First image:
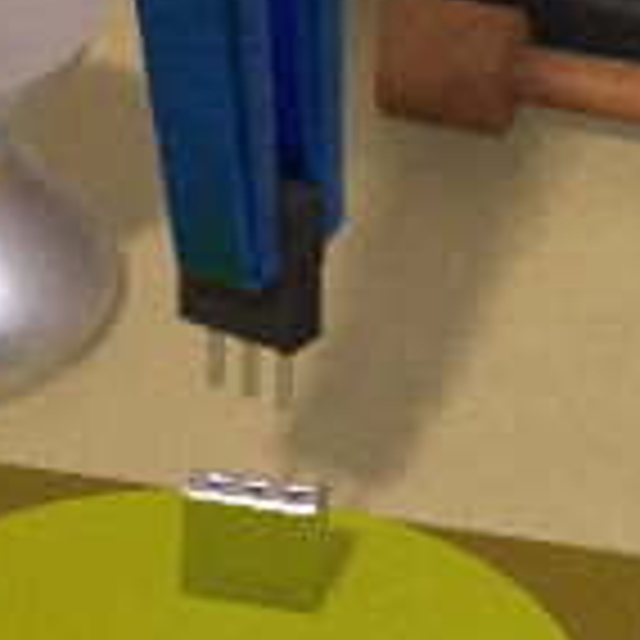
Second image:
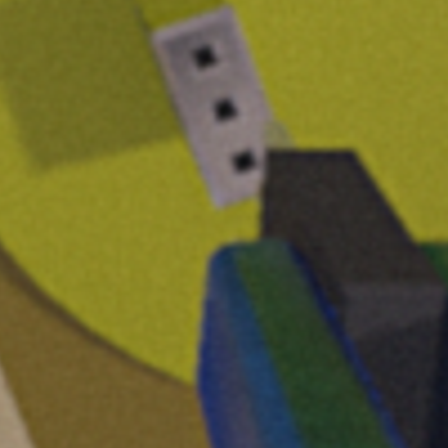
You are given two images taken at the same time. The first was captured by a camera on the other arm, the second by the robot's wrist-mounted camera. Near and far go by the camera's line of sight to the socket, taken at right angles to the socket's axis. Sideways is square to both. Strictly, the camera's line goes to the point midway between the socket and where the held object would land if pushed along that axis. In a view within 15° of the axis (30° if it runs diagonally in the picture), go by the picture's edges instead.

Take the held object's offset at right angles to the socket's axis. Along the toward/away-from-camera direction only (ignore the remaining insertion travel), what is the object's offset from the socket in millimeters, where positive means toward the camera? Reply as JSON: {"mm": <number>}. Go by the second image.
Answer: {"mm": -0.7}
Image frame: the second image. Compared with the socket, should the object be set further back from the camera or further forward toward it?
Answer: Further forward
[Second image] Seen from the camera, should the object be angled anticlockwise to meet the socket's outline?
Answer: Yes
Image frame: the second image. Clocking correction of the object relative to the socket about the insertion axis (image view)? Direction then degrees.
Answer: CCW 22 deg
